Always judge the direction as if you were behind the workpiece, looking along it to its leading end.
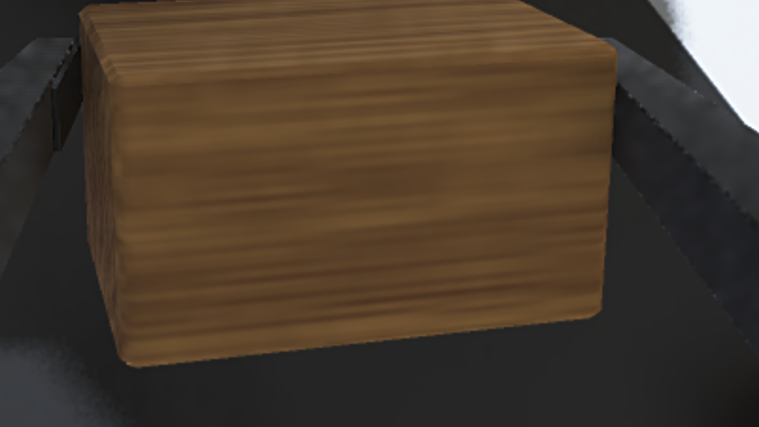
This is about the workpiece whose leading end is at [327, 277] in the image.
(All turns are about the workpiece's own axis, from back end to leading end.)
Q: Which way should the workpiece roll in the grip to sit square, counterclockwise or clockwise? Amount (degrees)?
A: clockwise, 13 degrees
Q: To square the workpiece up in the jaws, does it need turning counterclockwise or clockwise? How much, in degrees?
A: clockwise, 13 degrees
